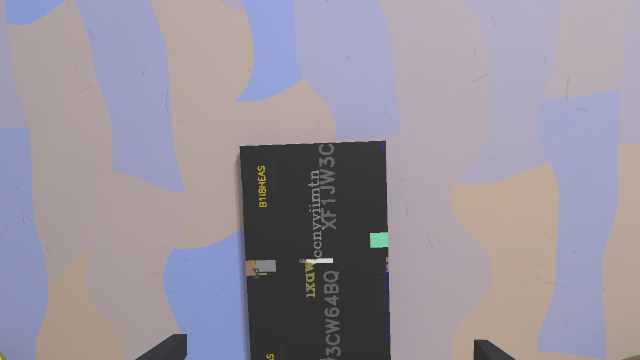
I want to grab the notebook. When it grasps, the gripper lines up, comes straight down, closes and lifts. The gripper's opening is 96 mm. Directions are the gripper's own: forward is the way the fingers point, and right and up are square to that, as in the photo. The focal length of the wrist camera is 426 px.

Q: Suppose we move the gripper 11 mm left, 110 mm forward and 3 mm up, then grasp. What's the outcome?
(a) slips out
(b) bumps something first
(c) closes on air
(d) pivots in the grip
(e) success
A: e

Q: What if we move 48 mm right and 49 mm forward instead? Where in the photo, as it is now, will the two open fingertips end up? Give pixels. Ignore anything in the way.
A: [328, 295] and [545, 298]

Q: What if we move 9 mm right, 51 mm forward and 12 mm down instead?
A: [244, 317] and [455, 321]

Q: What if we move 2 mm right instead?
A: [194, 344] and [481, 350]
